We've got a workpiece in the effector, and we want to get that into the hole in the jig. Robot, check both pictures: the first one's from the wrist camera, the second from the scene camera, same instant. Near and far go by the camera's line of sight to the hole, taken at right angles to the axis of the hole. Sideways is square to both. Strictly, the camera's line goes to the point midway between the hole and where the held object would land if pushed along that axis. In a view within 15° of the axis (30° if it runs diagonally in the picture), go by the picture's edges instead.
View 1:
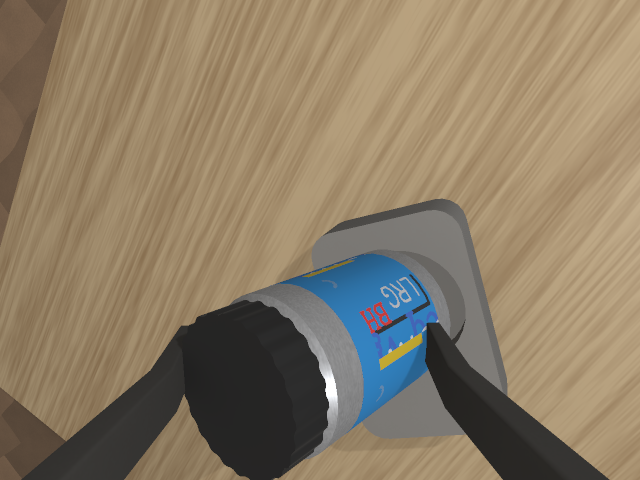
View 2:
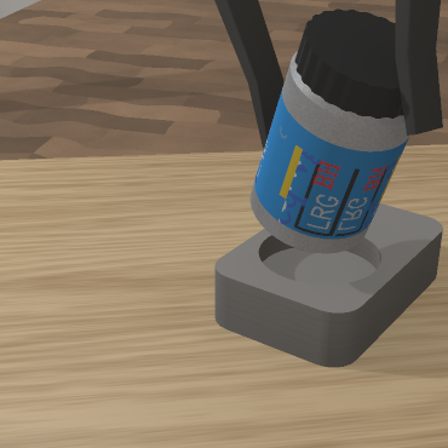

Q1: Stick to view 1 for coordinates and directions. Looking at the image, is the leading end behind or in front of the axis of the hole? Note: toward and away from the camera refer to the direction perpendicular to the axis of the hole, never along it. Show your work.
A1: View 1: leading end at [393, 311], hole at [402, 309]
View 2: leading end at [308, 212], hole at [320, 253]
Let g be the gap along the axis, d the offset away from view 1's camera, and s the offset to the right in view 1
s ≈ -2.8 mm
In view 1 it looks 2.3 mm out along the axis: 0.42 g + 0.91 d + 0.01 s = 2.3
In view 2 it looks 16.0 mm out along the axis: 0.88 g + 0.18 d + 0.44 s = 16.0
Solving: g = 21.0 mm, d = -7.2 mm
Answer: In front
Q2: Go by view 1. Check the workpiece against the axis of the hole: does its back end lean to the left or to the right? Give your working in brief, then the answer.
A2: Leading end at [393, 311]
50 mm back along its center line: [302, 359]
If it were straight, that would be at [357, 379]
The difference has a component of 58.3 px to the left
At about 3.45 px/mm, that's 58.3 / 3.45 = 16.9 mm
Its back end leans asin(16.9 / 50) = 20° that way, so its leading end points to the right
Answer: Left
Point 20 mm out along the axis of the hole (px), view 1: [392, 329]
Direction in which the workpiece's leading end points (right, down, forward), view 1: [0.65, -0.18, 0.74]
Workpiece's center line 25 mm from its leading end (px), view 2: [326, 164]
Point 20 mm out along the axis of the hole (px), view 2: [322, 209]
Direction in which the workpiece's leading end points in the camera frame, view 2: [-0.24, 0.69, 0.68]
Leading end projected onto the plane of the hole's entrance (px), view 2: [305, 258]
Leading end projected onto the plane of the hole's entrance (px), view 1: [403, 292]
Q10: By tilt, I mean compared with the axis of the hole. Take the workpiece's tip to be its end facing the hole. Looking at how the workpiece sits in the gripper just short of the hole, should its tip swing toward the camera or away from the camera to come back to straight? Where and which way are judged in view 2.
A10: Its tip should swing 16° toward the camera.
